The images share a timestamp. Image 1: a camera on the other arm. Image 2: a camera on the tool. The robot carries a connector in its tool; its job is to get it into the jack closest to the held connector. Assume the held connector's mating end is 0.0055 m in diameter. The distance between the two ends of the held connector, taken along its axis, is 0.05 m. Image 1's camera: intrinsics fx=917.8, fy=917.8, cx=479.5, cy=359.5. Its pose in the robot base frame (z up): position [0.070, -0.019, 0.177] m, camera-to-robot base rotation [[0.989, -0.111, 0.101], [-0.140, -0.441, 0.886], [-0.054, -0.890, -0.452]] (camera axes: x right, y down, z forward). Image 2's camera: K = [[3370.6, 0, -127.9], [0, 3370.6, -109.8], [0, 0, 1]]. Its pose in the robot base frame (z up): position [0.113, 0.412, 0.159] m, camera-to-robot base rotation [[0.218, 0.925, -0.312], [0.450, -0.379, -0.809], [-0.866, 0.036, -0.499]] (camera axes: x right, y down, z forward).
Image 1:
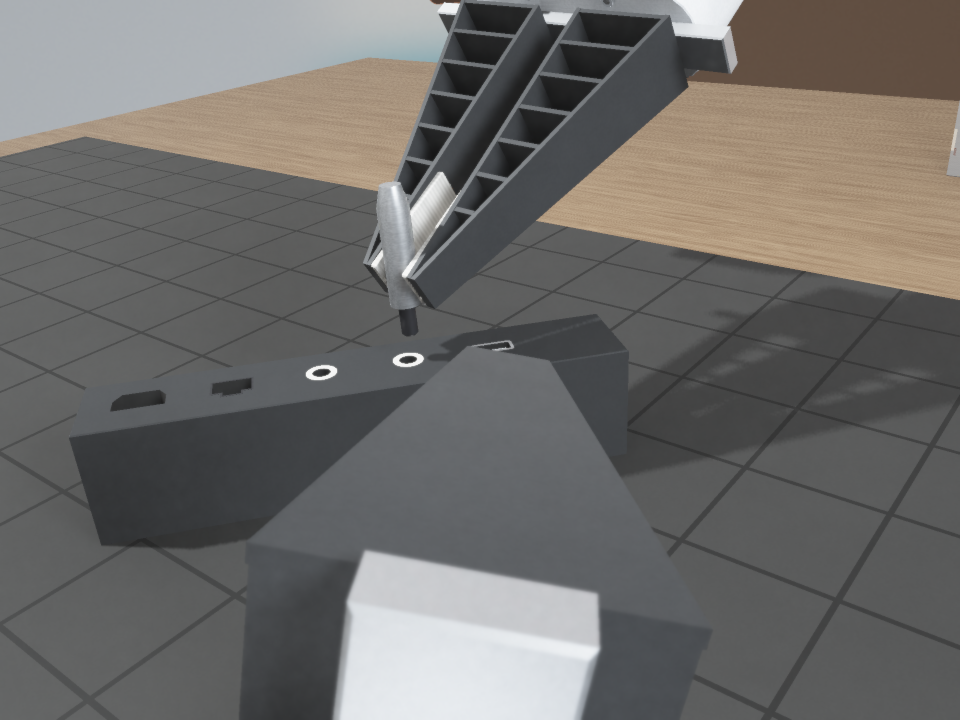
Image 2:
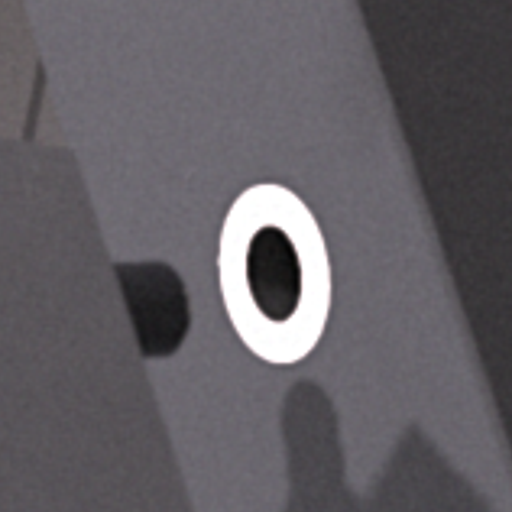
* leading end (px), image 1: (410, 334)
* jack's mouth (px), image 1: (408, 359)
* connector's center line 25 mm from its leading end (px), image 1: (400, 262)
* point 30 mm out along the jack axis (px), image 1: (399, 275)
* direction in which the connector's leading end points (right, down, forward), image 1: [0.10, 0.90, 0.42]
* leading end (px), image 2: (172, 308)
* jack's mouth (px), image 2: (274, 273)
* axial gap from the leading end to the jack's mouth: 8.6 mm
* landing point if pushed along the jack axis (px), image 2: (292, 293)
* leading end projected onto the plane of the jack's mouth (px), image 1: (412, 357)
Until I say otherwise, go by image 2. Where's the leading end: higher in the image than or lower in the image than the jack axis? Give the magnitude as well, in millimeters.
1.3 mm lower
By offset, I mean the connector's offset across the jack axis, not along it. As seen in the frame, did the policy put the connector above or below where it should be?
Below
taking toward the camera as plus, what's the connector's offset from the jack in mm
+1.6 mm
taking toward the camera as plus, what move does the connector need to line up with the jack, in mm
-1.6 mm
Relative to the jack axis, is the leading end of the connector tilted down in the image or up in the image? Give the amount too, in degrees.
3° down
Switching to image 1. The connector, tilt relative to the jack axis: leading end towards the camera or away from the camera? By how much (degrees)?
2° towards
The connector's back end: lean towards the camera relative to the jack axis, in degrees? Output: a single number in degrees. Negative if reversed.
-2
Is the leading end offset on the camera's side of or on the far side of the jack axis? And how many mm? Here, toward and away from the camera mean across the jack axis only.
1.3 mm to the far side
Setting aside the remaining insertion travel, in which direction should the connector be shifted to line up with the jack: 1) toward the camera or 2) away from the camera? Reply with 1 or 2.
1
